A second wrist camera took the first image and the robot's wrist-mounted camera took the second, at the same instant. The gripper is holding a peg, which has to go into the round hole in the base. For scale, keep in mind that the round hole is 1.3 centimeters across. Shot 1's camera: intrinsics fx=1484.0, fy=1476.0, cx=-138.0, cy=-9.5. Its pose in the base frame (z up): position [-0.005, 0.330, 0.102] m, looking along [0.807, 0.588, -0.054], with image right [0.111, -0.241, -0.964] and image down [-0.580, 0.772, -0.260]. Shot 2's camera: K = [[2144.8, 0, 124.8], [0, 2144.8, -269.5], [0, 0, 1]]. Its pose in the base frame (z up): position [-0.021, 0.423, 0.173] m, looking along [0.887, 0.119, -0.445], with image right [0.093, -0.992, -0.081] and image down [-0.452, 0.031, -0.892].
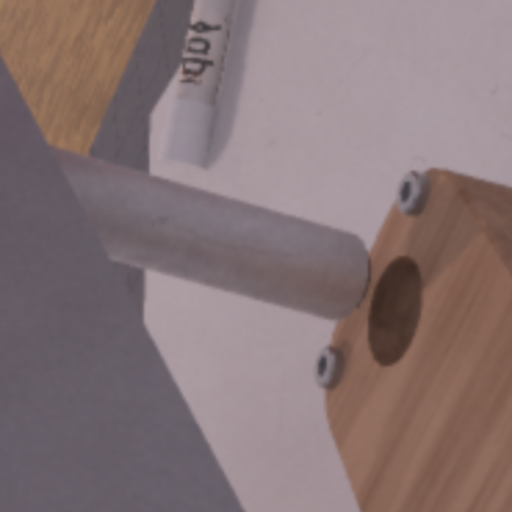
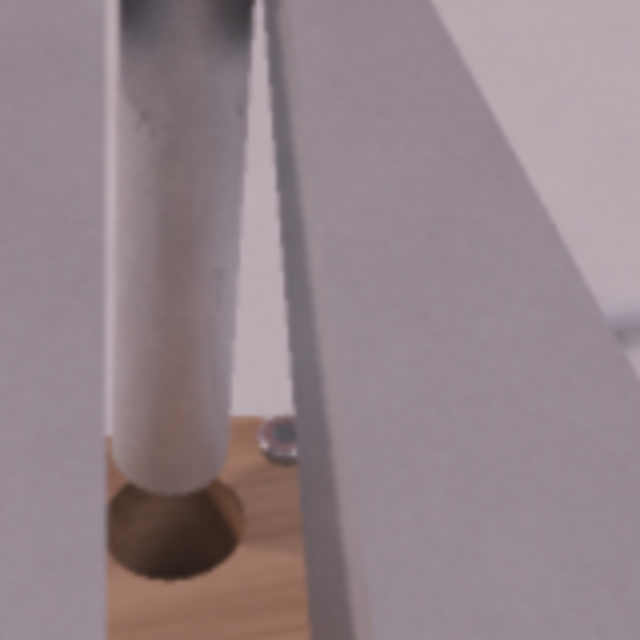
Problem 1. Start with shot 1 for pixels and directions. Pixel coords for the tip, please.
(350, 279)
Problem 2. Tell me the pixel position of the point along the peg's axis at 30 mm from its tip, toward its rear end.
(118, 213)
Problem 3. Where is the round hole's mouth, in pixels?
(394, 310)
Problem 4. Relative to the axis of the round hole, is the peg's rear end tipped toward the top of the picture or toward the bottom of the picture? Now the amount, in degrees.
up, 1°
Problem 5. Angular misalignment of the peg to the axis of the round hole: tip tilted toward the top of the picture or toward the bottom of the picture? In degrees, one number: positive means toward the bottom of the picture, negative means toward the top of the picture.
1
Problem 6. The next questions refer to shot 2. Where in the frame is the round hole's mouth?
(172, 522)
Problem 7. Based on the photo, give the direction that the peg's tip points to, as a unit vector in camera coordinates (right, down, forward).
[-0.01, 0.85, 0.53]
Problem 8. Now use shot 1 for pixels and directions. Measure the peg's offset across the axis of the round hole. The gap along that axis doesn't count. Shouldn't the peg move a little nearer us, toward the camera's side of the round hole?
Yes
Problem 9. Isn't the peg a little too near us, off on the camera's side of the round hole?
No
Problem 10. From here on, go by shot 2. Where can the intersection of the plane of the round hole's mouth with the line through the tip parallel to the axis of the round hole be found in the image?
(173, 492)
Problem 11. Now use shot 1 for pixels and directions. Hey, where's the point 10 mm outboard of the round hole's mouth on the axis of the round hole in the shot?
(312, 289)
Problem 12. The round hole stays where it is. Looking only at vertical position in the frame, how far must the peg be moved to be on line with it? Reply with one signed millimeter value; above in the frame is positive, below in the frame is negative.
-2.2 mm
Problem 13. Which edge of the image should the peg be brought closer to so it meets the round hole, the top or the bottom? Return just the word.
bottom
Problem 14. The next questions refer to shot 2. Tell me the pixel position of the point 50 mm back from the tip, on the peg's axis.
(185, 24)
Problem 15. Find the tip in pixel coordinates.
(169, 454)
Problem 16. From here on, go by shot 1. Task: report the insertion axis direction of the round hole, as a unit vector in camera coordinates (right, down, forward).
[0.96, 0.26, 0.05]
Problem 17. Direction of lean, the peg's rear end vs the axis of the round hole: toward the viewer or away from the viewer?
toward
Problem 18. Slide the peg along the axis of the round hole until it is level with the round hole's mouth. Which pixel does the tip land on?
(388, 289)
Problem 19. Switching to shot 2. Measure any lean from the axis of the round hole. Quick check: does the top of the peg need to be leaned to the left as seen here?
Yes.
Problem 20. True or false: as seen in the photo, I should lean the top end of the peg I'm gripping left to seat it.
True
